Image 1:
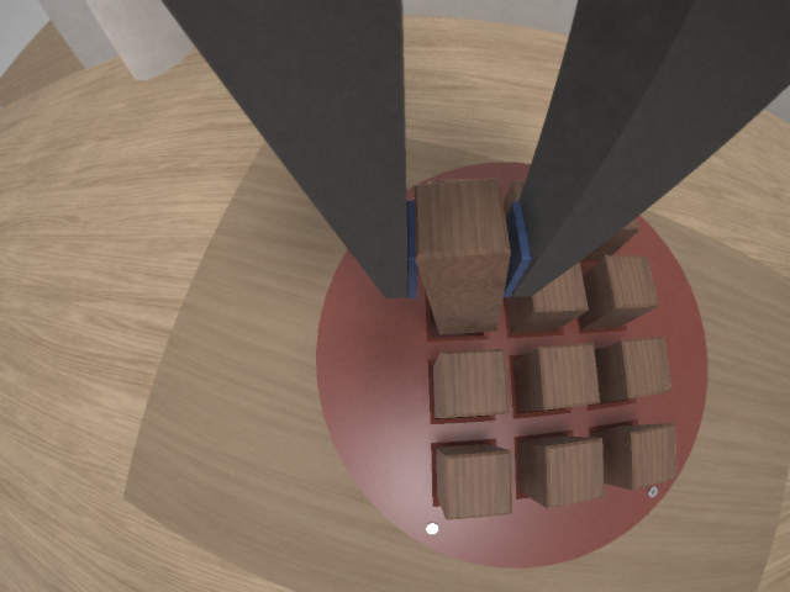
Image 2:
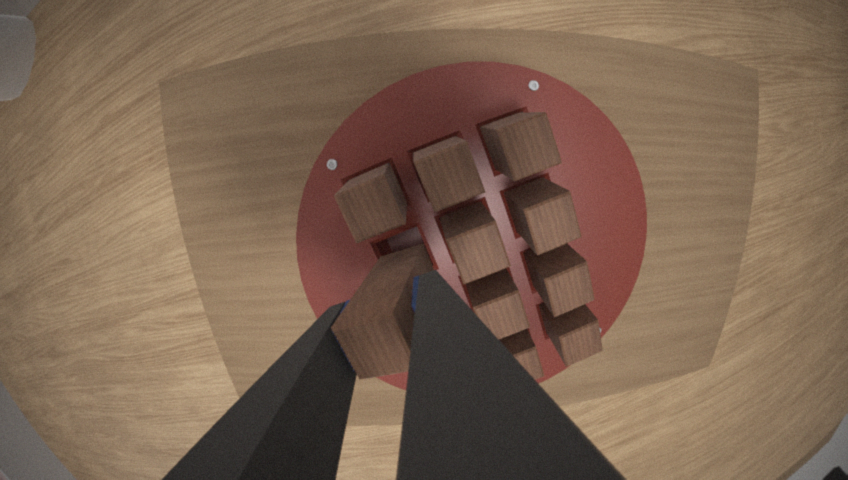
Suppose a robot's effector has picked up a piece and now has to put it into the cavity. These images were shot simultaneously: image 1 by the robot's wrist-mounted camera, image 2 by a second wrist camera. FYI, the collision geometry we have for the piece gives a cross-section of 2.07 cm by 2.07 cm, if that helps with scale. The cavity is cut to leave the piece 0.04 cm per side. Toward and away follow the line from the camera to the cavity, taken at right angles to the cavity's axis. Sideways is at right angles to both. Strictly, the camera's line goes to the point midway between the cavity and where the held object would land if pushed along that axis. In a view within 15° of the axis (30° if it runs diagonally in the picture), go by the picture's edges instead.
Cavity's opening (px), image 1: (457, 309)
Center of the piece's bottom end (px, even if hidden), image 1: (466, 306)
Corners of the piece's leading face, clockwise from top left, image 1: (440, 285), (489, 281), (494, 329), (442, 332)
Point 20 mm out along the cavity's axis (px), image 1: (463, 293)
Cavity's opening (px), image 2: (404, 255)
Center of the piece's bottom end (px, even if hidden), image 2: (410, 270)
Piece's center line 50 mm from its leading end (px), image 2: (382, 331)
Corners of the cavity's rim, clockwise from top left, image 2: (375, 244), (417, 227), (433, 267), (393, 282)
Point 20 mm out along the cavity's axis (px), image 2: (403, 273)
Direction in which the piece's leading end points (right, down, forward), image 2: [0.15, -0.32, 0.93]
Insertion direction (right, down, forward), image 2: [-0.03, -0.32, 0.95]
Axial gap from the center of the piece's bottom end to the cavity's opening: 12.8 mm
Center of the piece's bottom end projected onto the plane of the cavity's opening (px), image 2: (410, 259)
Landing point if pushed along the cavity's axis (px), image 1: (462, 316)
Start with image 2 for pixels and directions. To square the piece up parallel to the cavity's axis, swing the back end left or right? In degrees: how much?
Right, 10°
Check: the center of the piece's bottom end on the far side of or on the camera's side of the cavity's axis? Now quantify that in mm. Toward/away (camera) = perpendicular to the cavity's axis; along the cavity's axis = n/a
Far side, 1.7 mm
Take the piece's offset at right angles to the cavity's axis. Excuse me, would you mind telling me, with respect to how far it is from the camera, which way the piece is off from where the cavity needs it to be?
Too far from the camera
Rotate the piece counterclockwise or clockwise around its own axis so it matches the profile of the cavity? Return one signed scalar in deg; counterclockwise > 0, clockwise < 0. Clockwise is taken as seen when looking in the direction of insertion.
1
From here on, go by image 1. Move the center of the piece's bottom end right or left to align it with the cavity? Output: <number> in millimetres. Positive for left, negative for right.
3.0
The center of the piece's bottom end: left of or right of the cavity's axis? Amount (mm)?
Right, 3.0 mm
